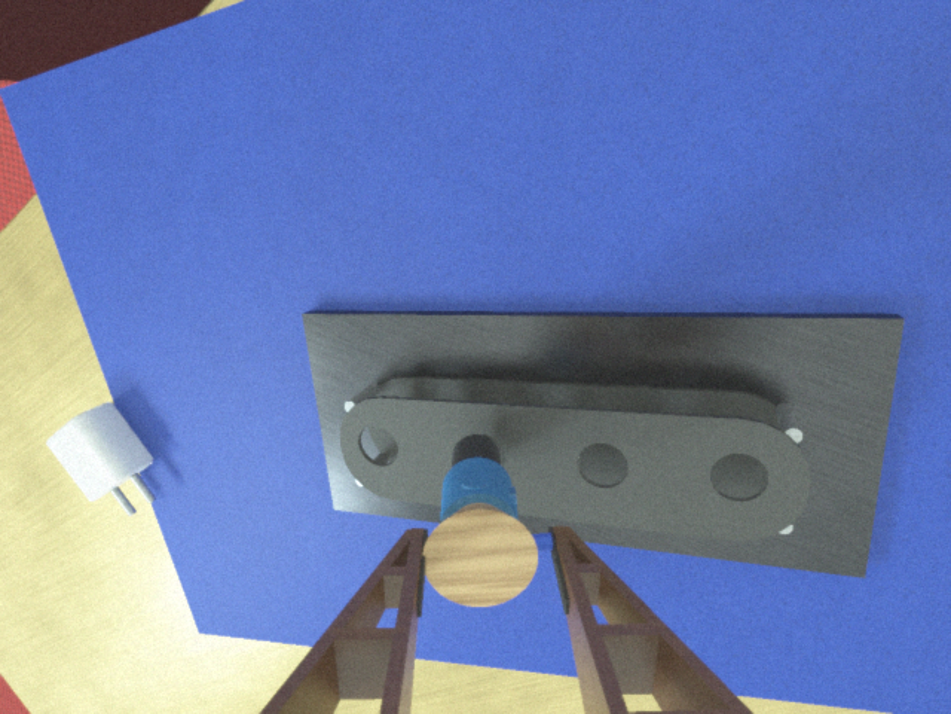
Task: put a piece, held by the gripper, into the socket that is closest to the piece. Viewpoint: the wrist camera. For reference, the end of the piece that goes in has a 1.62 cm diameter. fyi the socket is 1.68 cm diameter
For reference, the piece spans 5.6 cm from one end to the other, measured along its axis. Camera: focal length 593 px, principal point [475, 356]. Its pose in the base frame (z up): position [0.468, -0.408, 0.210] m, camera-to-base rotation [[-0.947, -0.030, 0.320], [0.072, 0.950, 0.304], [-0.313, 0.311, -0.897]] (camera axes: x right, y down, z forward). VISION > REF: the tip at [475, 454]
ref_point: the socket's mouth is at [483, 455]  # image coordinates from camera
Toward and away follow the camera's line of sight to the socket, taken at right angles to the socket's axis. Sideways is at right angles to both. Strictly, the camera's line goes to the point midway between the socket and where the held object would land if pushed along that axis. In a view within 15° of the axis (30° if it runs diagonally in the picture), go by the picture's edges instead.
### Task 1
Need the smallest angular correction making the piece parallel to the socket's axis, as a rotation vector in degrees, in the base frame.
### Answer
[1, 19, 0]
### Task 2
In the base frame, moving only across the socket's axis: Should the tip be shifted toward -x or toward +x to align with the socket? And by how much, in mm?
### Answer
0.2 mm +x
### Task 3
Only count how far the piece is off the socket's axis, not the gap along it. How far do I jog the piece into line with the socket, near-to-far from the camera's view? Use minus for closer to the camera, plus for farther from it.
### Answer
+3.7 mm
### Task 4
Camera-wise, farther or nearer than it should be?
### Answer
Nearer
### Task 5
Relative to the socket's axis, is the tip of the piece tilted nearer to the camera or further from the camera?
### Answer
Further
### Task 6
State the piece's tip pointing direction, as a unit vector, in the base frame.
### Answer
[0.33, -0.01, -0.94]
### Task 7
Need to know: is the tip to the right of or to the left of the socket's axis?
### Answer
Left
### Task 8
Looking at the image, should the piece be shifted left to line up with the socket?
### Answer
No
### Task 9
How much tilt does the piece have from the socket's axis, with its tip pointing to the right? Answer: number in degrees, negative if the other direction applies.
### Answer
-16
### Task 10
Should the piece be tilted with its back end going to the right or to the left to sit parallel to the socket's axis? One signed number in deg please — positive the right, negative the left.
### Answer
-16
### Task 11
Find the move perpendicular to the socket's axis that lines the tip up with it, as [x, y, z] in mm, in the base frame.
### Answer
[0.2, 4.3, 0.0]
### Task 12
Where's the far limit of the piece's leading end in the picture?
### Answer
[465, 472]
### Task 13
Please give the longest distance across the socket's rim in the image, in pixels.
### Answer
47
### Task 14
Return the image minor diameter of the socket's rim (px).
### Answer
39
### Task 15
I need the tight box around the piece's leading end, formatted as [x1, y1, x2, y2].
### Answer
[453, 434, 498, 474]
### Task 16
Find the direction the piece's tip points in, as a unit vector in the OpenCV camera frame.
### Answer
[-0.02, -0.32, 0.95]
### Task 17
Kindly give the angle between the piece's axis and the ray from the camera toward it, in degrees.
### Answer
28
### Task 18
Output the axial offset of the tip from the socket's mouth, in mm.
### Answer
7.9
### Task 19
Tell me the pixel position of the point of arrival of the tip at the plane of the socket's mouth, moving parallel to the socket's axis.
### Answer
[482, 444]
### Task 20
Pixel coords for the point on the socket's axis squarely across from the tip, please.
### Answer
[476, 466]
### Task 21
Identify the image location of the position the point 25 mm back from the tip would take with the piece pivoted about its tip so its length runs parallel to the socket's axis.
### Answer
[450, 492]
